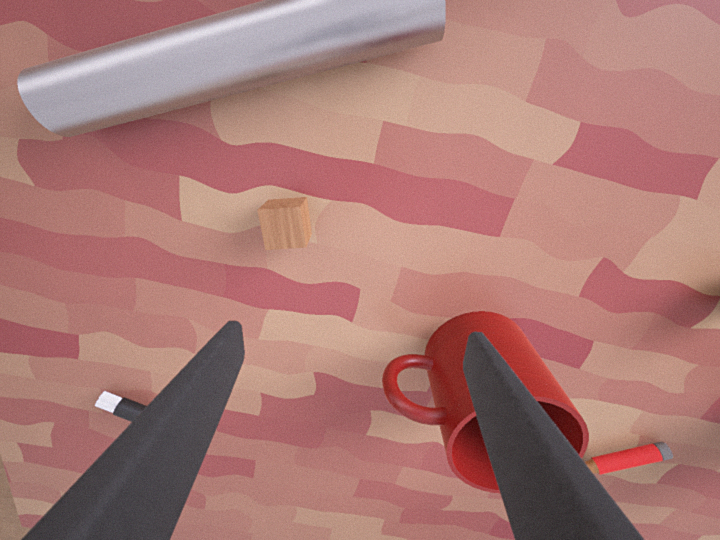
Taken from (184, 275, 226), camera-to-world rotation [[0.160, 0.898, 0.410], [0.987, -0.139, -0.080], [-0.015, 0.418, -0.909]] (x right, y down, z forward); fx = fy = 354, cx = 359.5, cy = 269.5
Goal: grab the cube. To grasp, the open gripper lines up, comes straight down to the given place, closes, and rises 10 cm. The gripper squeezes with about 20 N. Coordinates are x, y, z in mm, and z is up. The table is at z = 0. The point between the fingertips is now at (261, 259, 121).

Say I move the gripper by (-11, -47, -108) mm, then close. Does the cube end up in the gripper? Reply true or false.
true

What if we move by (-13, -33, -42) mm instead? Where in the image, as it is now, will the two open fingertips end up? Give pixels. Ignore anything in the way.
(195, 270) and (369, 278)

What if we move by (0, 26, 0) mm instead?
(314, 330) and (539, 340)
